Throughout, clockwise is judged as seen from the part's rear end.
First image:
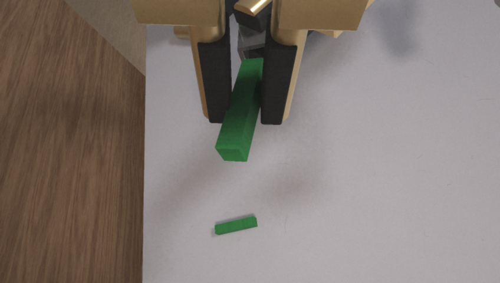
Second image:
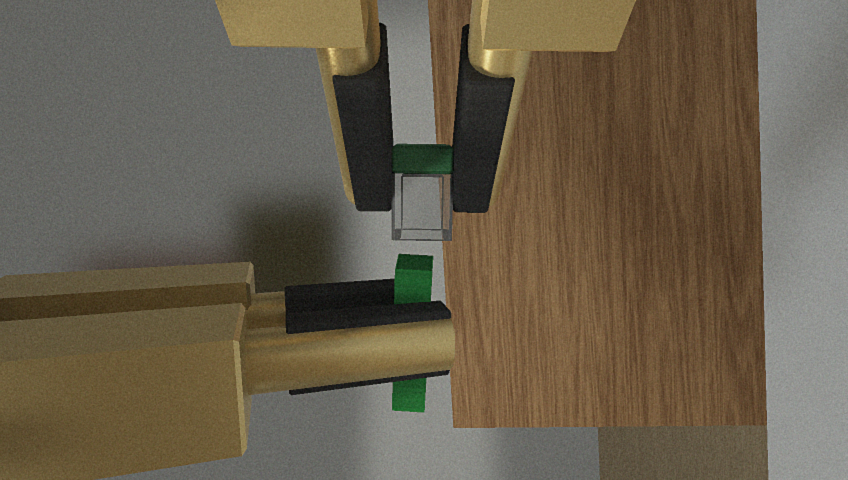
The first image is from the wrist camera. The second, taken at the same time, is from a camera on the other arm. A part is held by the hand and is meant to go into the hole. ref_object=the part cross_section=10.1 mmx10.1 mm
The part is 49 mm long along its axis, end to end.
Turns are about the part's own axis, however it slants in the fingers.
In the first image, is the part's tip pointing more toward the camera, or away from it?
Away
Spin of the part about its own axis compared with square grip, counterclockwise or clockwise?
Counterclockwise
